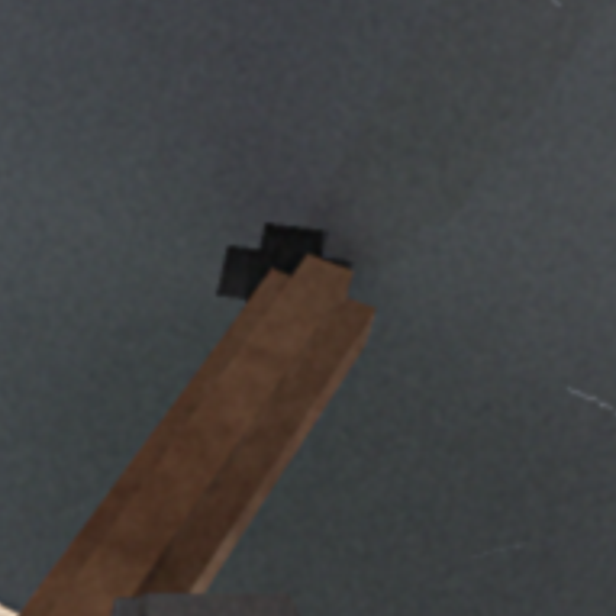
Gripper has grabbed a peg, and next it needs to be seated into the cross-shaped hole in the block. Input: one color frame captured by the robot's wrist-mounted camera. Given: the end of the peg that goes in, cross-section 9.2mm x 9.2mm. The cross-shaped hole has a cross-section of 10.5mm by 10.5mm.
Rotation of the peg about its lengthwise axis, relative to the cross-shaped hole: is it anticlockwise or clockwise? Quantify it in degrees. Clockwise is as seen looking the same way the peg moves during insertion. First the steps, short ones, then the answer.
Across its tip, its midline runs from (267, 288) to (370, 327)
Matched to the cross-shaped hole, that would run from (267, 288) to (370, 327)
So it's rolled about 0°
Answer: 0 degrees

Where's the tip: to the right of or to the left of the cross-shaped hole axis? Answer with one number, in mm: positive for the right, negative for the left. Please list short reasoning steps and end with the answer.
Tip at (318, 307), cross-shaped hole at (283, 279)
Gap along the axis ≈ 3.5 mm
Pushed straight in, it lands at (319, 282)
Its miss has a component of 36.0 px to the right
Scale that way ≈ 12.18 px/mm
Offset = 36.0 / 12.18 = 3.0 mm
Answer: 3.0

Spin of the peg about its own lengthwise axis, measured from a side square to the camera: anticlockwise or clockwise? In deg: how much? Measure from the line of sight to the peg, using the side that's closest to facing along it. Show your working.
Across its tip, its midline runs from (267, 288) to (370, 327)
Square to the camera, that would run from (271, 277) to (365, 337)
So it's rolled about 15° anticlockwise
Answer: 15 degrees anticlockwise

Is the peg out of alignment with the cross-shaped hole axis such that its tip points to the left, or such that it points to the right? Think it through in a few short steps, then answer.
Tip at (318, 307)
30 mm back along its center line: (158, 539)
If it were straight, that would be at (311, 565)
The difference has a component of 154.8 px to the left
At about 14.16 px/mm, that's 154.8 / 14.16 = 10.9 mm
Its tail end leans asin(10.9 / 30) = 21° that way, so its tip points to the right
Answer: right
